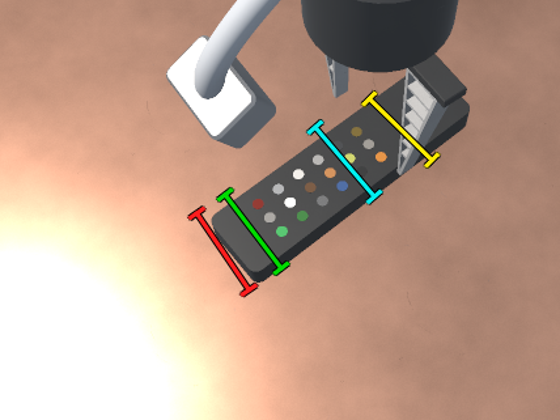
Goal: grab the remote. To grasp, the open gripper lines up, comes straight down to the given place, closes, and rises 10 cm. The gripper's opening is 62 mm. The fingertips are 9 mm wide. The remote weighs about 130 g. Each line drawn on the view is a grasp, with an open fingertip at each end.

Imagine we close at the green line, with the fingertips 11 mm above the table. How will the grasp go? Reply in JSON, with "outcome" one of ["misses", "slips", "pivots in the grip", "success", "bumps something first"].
{"outcome": "success"}
